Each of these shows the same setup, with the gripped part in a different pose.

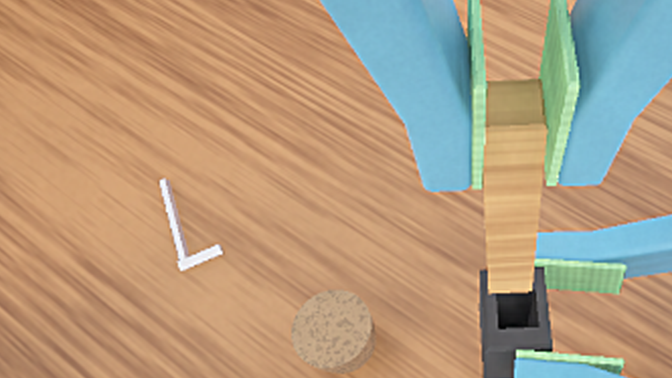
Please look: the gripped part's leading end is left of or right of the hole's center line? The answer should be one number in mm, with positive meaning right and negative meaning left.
-4.1
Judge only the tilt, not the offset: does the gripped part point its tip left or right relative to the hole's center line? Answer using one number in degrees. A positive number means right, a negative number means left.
2
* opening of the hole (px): (517, 308)

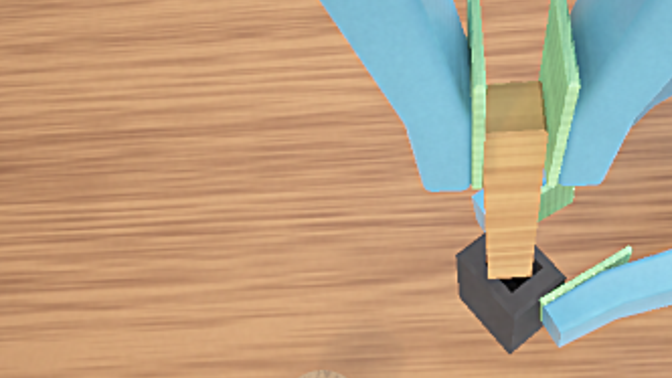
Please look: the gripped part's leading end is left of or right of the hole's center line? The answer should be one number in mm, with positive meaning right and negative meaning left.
-1.9
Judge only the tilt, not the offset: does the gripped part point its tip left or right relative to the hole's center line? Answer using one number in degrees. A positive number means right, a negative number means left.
1
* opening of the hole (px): (513, 265)

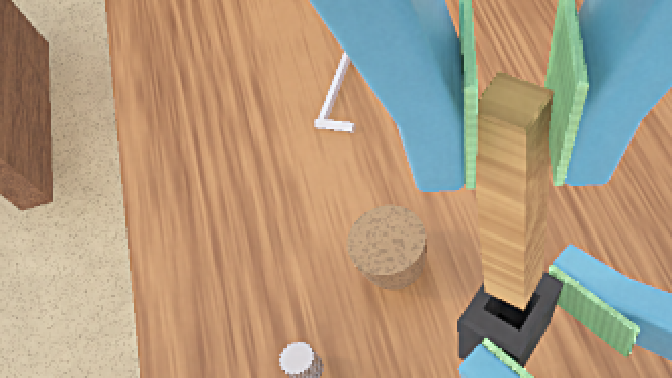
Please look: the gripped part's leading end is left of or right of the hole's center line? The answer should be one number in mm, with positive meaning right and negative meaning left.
-0.4
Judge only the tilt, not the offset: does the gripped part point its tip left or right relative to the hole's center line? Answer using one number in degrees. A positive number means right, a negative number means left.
5
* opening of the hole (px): (512, 302)

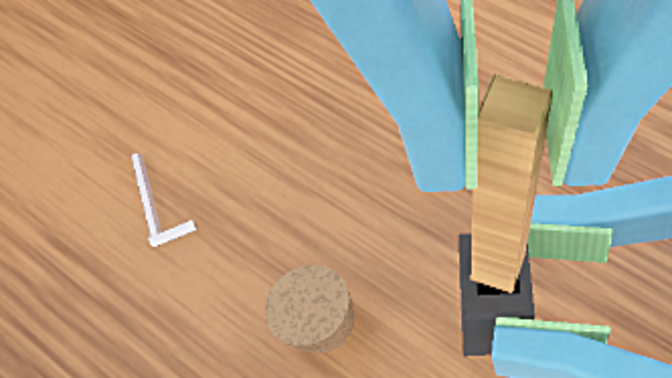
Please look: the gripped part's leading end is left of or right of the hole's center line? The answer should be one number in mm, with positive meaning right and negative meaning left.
0.0
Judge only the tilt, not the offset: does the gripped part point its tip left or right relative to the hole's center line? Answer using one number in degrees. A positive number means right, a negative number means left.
0
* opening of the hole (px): (497, 274)

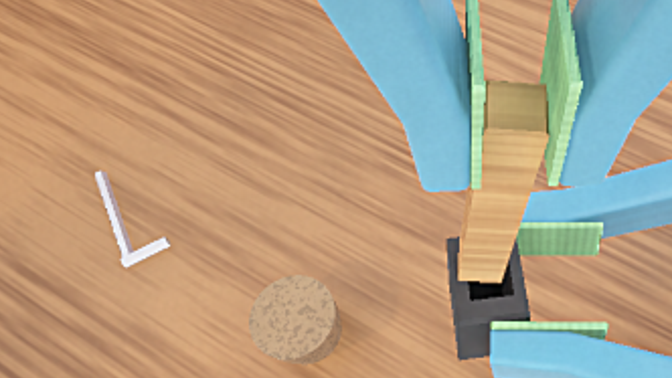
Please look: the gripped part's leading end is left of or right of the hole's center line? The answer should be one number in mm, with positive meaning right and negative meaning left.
-3.1
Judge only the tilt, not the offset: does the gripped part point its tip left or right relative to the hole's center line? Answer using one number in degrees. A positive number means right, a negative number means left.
-4
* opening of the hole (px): (489, 277)

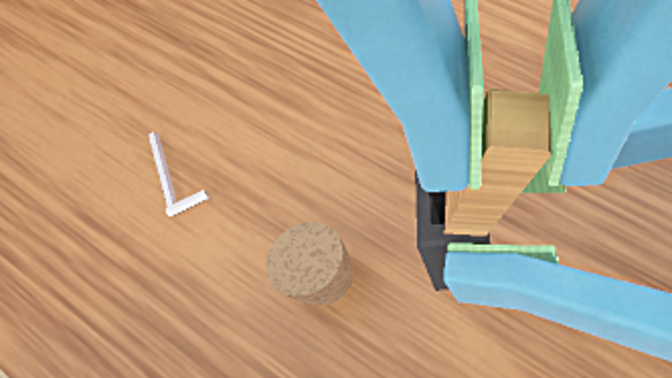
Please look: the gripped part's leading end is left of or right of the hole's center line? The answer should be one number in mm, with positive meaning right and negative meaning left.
3.9
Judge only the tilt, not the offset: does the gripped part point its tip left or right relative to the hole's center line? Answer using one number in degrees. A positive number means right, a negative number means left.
-10
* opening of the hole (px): (450, 204)

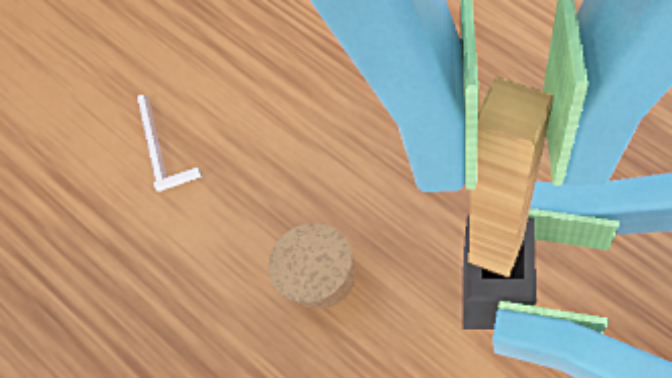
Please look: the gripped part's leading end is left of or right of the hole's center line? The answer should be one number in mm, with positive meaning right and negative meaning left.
-2.6
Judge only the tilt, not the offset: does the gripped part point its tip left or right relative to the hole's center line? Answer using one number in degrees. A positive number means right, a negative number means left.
2
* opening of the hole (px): (503, 258)

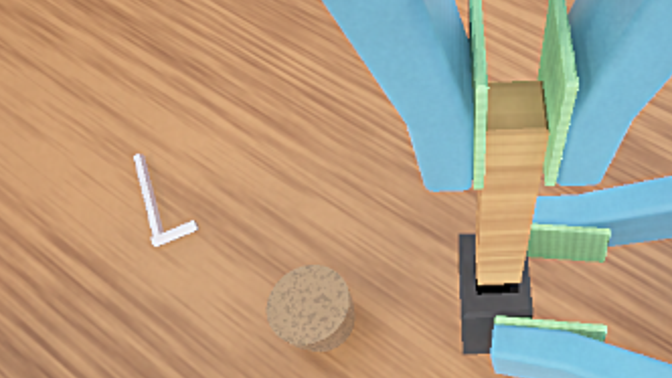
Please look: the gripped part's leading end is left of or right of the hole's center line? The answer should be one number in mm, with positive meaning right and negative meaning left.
0.0
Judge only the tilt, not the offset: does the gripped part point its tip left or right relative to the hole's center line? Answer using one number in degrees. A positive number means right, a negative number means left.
0
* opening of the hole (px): (496, 273)
